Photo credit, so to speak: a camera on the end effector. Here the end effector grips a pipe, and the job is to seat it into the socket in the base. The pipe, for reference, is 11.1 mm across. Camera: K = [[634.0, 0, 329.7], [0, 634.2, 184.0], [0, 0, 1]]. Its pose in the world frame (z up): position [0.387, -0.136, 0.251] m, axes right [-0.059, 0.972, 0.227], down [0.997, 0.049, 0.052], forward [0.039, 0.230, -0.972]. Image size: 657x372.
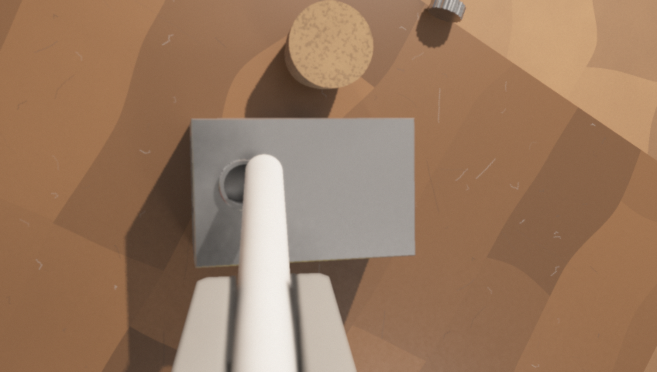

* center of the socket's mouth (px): [245, 185]
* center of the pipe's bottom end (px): [263, 171]
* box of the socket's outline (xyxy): [223, 164, 265, 206]
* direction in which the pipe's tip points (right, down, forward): [-0.10, -0.40, 0.91]
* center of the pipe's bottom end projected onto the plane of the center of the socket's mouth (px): [259, 170]
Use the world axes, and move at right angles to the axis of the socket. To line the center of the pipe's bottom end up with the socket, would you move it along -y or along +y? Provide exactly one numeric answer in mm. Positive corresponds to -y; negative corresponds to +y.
4.3
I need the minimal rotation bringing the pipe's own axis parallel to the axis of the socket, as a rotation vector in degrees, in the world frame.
[-6, -21, 0]
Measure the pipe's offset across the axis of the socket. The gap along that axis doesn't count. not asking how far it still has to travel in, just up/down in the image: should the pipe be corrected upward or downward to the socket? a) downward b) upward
a
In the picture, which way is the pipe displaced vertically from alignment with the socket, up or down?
Up
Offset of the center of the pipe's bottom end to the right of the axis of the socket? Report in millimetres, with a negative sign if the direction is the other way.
4.6
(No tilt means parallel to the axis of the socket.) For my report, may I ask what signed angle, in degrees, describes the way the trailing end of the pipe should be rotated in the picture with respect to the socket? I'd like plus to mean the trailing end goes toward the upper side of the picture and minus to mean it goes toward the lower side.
+21°
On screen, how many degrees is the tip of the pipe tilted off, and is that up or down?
21°, up
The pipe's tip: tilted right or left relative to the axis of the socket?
right
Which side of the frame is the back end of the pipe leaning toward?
Left
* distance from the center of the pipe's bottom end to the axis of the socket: 6.5 mm
